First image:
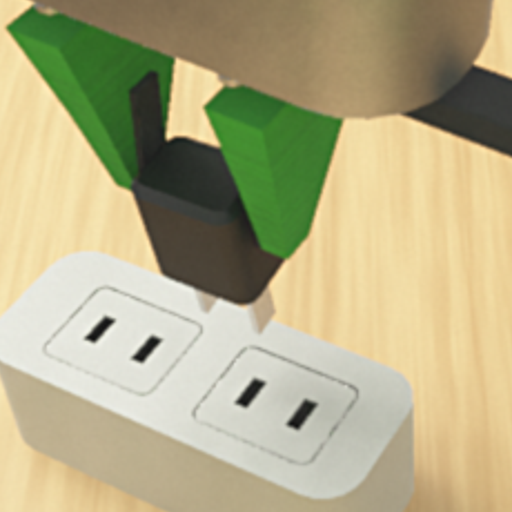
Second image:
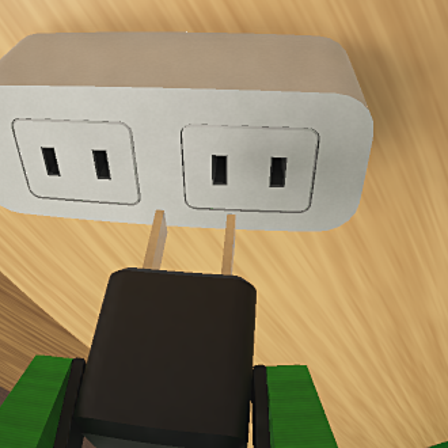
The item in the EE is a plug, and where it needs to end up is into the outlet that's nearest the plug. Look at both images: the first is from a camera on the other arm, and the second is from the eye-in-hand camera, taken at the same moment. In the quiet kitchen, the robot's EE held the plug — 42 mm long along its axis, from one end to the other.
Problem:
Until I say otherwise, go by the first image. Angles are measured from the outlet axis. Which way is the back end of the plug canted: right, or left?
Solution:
It's canted left.
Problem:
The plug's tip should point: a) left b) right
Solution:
a
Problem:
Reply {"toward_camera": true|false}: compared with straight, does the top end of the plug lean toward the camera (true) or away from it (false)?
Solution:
{"toward_camera": true}
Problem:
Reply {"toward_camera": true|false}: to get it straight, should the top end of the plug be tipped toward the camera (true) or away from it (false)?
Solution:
{"toward_camera": false}
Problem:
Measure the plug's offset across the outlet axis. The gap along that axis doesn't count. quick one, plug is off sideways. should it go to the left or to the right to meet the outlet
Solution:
to the right
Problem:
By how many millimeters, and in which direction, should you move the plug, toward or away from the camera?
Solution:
8.2 mm toward the camera
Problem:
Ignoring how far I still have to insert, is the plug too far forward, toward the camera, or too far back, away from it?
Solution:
It's too far back.
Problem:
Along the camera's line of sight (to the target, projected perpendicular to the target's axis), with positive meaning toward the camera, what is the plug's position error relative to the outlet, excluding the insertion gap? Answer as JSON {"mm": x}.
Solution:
{"mm": -8.2}
